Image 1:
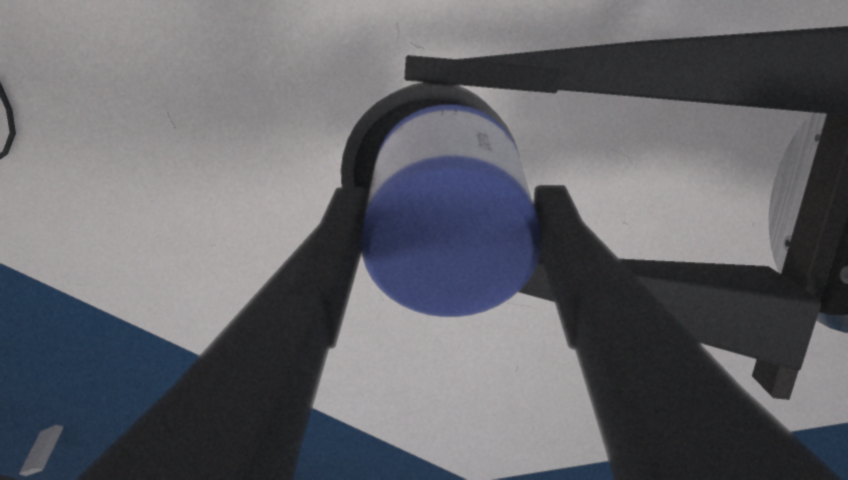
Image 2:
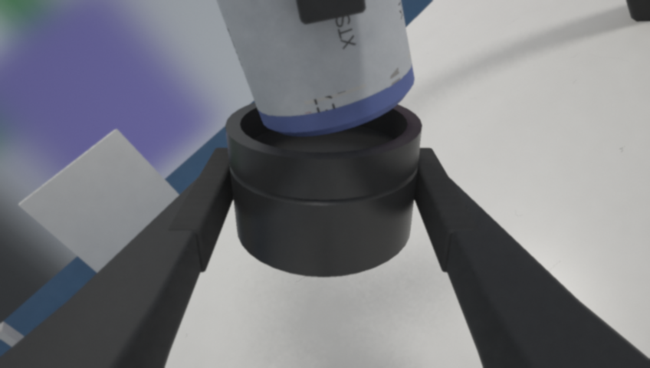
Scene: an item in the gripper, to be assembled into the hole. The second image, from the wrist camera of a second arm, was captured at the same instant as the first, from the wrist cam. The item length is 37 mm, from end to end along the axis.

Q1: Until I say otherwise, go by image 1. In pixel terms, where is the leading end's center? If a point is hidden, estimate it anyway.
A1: [447, 170]

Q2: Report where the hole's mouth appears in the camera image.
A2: [430, 177]

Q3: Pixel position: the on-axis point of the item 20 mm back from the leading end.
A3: [449, 210]

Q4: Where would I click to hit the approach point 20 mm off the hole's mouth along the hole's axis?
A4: [427, 194]

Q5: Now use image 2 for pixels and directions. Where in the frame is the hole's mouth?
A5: [323, 119]

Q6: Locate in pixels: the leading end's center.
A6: [338, 103]

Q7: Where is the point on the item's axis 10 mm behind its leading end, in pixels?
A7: [326, 62]

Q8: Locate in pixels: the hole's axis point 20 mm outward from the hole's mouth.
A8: [323, 35]

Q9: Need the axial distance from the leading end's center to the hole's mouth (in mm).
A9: 5.4

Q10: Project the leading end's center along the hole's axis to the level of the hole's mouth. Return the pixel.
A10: [338, 125]

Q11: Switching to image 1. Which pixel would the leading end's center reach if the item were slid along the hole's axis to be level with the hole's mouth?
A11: [447, 166]

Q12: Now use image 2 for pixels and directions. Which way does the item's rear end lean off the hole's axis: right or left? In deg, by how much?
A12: 16° left

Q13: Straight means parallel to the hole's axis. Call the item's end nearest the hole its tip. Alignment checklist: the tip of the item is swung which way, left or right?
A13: right

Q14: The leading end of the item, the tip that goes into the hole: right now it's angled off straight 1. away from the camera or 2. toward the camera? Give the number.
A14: 1

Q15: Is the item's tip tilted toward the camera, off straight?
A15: No.

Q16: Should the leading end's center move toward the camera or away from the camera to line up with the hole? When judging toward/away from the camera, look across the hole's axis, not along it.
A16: Away

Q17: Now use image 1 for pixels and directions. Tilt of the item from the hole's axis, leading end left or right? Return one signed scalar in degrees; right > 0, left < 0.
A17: -1

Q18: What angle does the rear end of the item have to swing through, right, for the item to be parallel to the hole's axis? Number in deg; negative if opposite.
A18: -1

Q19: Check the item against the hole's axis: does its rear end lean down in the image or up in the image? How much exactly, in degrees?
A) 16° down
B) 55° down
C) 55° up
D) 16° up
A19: A
